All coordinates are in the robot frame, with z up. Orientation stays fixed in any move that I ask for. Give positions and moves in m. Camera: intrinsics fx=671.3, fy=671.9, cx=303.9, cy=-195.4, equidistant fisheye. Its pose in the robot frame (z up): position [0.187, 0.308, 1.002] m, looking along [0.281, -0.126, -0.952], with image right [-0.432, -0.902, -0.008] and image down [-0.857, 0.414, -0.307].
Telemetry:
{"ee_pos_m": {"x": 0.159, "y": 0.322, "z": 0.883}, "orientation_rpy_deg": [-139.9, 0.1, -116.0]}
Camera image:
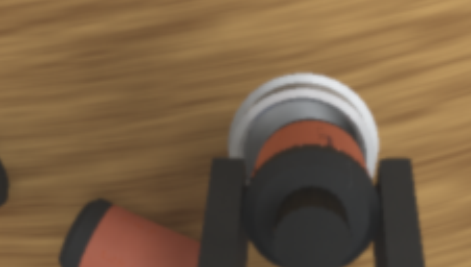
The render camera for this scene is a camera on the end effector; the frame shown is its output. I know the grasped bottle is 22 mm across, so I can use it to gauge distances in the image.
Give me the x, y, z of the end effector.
{"x": 0.159, "y": 0.322, "z": 0.883}

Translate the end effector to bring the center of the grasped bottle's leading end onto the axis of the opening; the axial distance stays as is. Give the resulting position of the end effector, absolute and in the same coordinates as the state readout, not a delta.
{"x": 0.160, "y": 0.323, "z": 0.883}
